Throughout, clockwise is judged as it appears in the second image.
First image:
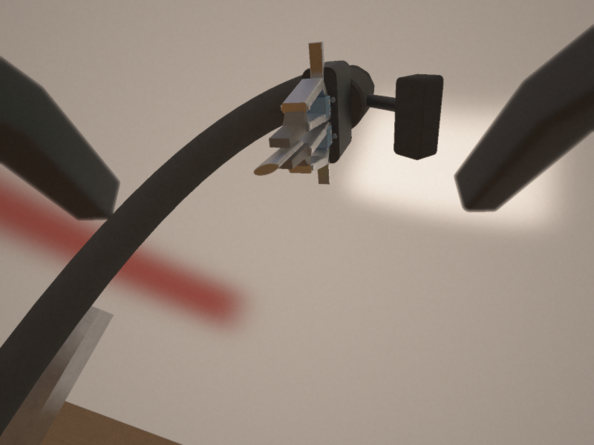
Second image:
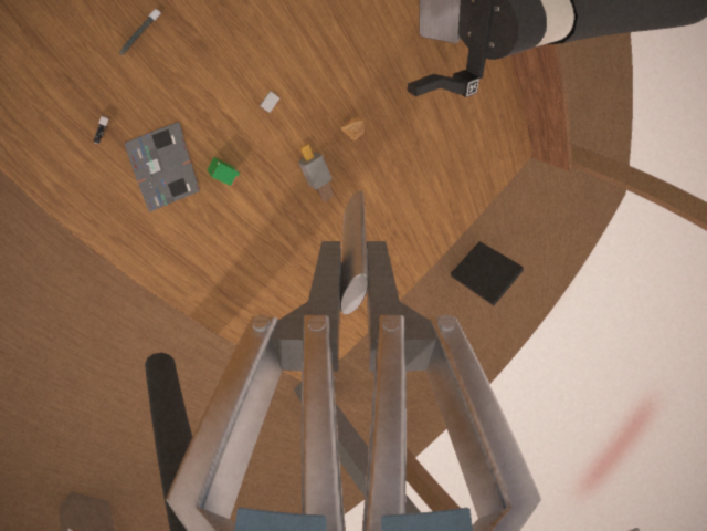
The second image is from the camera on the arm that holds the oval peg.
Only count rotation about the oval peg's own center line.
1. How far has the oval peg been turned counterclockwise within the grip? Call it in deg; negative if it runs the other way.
-18
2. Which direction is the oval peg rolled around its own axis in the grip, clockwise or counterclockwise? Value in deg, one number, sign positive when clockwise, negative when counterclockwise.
+18
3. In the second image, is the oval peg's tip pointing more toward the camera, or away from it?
away
